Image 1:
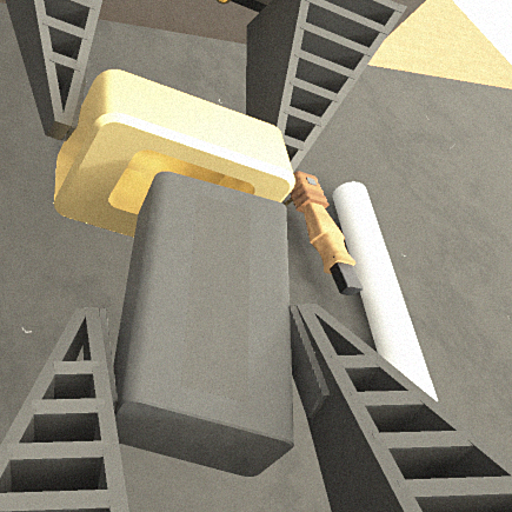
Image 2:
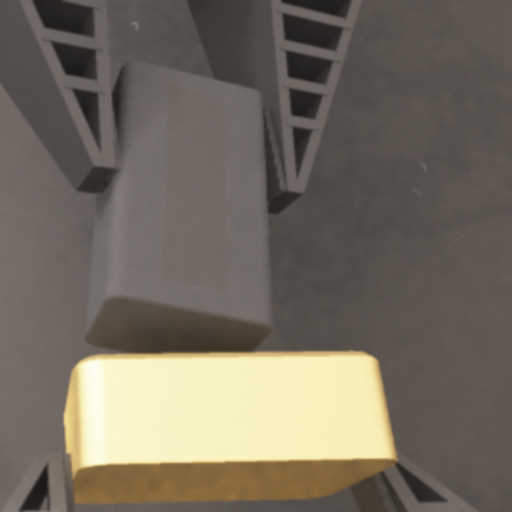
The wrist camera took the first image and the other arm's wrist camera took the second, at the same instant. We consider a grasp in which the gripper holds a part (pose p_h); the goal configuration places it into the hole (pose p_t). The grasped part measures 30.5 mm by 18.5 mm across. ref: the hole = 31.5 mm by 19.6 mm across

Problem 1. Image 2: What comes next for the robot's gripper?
Tilt the part's tail end 5° left and 7° closer to the camera, pivoting on its tip. Roll it 10° clockwise, as seen from its tail end. Move the part 3.6 mm right and 4.8 mm farther from the camera. Then slide it straight in.
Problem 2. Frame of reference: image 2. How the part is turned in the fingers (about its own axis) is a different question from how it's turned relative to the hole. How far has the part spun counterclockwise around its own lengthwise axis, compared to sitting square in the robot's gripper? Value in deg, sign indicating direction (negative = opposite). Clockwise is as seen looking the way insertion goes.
-8
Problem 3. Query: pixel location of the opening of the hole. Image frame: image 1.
[181, 195]
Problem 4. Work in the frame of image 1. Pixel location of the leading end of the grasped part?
[209, 212]
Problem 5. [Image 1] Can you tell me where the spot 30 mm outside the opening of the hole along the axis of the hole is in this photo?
[192, 293]
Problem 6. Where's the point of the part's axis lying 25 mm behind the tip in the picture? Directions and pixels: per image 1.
[203, 300]
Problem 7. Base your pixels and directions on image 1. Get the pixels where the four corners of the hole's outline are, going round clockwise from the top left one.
[139, 146], [260, 186], [217, 239], [104, 204]
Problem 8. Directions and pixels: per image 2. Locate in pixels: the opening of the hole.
[200, 382]
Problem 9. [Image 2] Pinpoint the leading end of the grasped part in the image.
[175, 336]
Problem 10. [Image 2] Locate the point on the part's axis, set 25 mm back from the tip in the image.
[178, 225]
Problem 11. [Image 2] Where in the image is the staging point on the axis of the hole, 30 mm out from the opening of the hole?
[185, 238]
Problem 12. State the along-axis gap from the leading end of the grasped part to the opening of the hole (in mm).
7.5
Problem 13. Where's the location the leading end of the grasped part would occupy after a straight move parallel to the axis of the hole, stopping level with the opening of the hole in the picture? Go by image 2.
[179, 375]
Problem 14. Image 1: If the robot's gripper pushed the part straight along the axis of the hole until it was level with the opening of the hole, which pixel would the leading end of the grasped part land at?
[206, 190]
